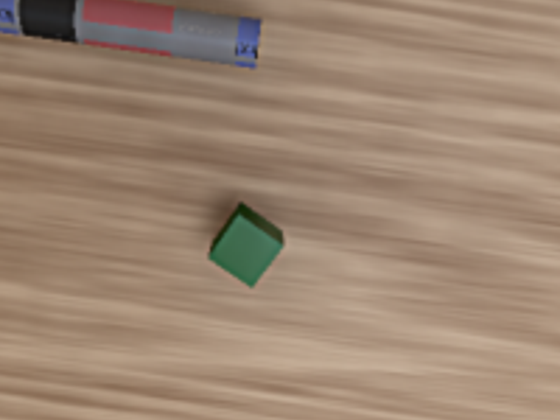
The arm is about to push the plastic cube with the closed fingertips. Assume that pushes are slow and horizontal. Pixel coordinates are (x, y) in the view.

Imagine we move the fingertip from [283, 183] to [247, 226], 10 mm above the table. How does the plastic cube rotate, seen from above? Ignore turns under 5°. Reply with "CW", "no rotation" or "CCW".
CCW
